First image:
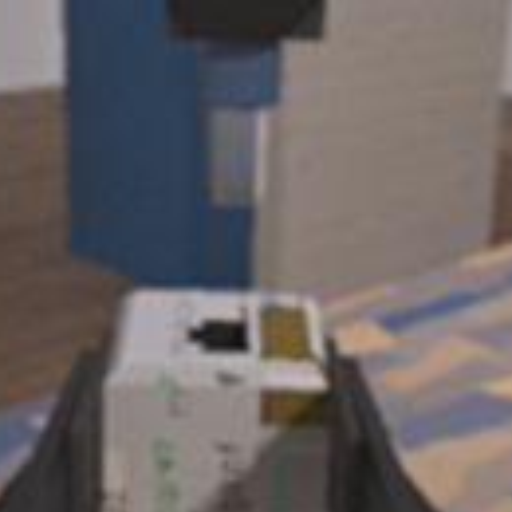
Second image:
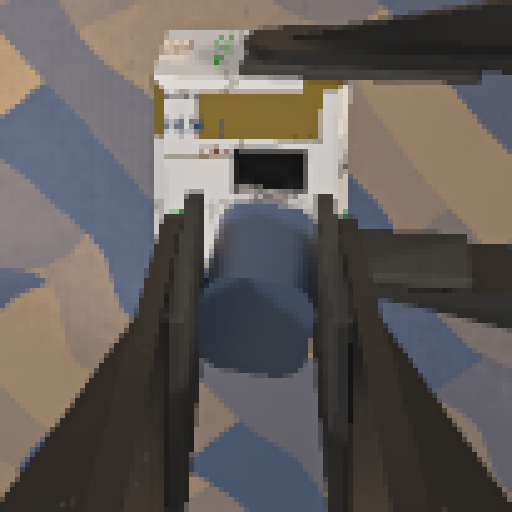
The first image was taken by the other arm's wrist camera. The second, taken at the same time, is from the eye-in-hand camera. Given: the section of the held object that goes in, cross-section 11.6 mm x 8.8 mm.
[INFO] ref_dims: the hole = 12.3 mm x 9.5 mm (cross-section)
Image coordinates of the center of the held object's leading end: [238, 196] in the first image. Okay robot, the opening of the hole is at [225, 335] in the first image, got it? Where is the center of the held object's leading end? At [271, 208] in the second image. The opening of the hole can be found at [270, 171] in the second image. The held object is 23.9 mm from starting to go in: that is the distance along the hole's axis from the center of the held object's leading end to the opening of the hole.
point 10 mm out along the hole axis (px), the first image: [226, 278]
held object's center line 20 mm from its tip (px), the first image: [242, 68]
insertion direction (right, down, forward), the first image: [-0.02, 0.95, 0.30]
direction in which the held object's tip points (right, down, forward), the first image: [-0.02, 0.97, 0.25]
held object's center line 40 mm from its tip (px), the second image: [256, 314]
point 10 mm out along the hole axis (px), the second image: [270, 189]
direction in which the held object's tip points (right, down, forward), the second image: [0.10, -0.21, 0.97]
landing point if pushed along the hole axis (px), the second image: [270, 162]
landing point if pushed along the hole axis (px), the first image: [234, 336]

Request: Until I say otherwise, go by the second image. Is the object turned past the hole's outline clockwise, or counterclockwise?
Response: clockwise

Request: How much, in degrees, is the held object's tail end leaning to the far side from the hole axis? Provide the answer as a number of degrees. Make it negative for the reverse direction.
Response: 0

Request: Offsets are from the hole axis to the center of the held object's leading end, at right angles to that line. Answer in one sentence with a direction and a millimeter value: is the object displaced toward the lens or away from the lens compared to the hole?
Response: It is displaced 1.6 mm toward the lens.

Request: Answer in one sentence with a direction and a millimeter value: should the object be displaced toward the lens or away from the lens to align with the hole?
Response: It should be displaced 1.6 mm away from the lens.

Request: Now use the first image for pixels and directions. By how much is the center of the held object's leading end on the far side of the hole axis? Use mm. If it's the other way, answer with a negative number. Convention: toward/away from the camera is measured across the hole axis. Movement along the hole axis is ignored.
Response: 0.0
